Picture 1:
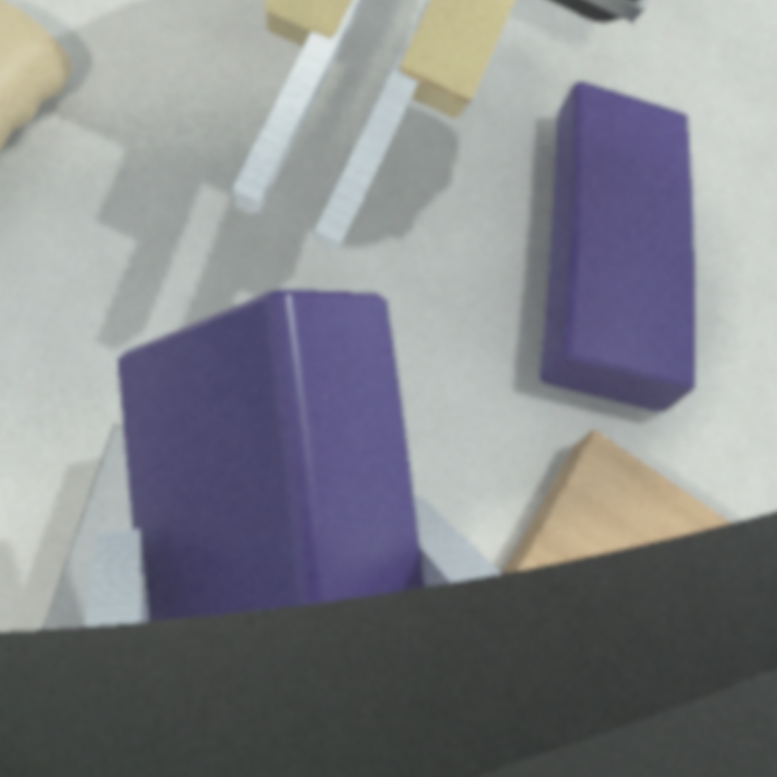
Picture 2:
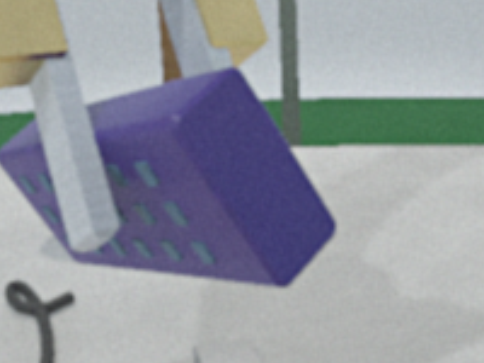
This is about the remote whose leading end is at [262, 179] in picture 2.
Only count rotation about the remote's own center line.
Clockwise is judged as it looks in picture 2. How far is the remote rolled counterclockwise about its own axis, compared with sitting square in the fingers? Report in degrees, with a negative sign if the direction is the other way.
31
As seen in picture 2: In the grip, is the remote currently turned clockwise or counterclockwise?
Counterclockwise
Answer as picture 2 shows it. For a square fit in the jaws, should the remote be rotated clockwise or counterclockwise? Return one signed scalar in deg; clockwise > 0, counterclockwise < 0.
31
